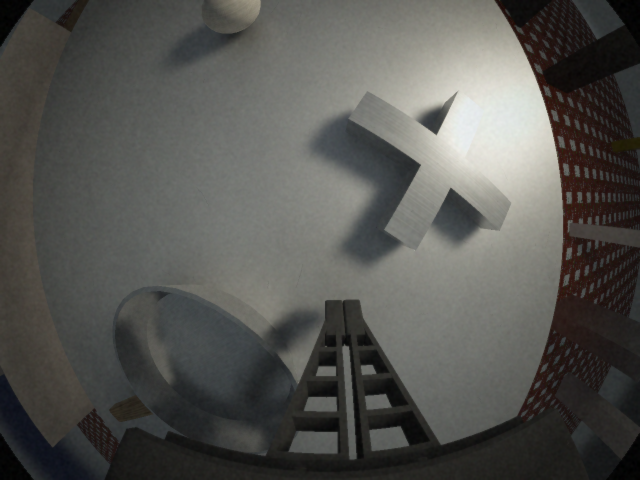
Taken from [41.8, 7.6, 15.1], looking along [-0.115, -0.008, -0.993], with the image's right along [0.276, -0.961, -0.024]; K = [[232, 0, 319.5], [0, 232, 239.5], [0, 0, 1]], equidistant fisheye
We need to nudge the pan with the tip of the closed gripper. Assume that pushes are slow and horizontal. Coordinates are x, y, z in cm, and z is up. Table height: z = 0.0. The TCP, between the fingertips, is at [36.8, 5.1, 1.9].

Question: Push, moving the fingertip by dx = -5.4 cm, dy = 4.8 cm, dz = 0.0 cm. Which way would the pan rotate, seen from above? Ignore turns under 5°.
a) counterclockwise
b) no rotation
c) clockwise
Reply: b

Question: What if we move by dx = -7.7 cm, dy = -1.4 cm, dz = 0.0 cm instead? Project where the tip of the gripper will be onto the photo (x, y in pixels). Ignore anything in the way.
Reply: [328, 397]

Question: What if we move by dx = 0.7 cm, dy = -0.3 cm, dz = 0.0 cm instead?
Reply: [349, 297]
